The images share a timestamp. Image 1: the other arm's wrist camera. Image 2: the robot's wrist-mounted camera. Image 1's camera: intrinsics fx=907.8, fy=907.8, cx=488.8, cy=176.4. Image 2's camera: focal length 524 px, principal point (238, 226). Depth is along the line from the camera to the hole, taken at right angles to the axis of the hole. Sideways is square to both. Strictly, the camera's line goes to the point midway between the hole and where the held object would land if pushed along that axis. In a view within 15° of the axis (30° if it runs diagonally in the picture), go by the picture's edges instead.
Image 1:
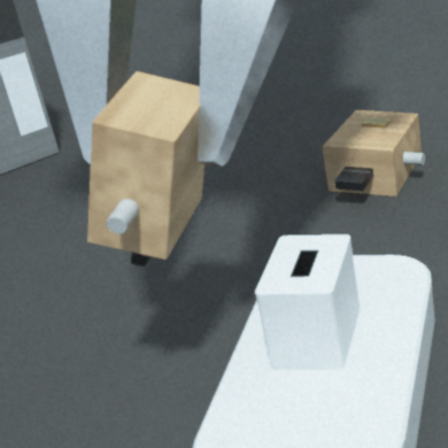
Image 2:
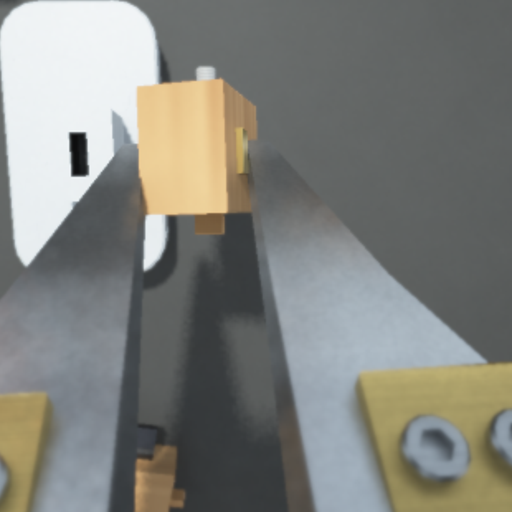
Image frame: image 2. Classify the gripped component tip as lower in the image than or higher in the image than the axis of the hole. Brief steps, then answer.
Tip at (232, 164), hole at (79, 154)
Gap along the axis ≈ 0.7 mm
Pushed straight in, it lands at (231, 164)
Its miss has a component of 9.3 px down in the image
Scale that way ≈ 4.71 px/mm
Offset = 9.3 / 4.71 = 2.0 mm
So: Lower

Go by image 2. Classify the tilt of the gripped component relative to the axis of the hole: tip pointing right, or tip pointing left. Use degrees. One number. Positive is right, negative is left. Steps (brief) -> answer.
Tip at (232, 164)
30 mm back along its center line: (188, 151)
If it were straight, that would be at (244, 159)
The difference has a component of 55.1 px left
At about 6.29 px/mm, that's 55.1 / 6.29 = 8.8 mm
Its tail end leans asin(8.8 / 30) = 17° that way, so its tip points right
So: 17

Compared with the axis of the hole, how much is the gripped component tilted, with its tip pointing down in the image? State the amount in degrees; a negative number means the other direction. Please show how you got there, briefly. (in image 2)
Tip at (232, 164)
30 mm back along its center line: (188, 151)
If it were straight, that would be at (244, 159)
The difference has a component of 8.3 px up in the image
At about 6.34 px/mm, that's 8.3 / 6.34 = 1.3 mm
Its tail end leans asin(1.3 / 30) = 2° that way, so its tip points down in the image
So: 2
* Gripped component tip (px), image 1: (145, 253)
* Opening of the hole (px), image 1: (304, 263)
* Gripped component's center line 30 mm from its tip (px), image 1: (153, 123)
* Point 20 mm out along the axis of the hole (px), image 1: (289, 171)
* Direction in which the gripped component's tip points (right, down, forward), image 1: [-0.24, 0.82, 0.52]
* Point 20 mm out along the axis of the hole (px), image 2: (53, 149)
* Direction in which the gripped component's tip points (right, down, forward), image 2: [0.22, -0.05, 0.98]
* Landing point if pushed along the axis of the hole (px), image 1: (146, 256)
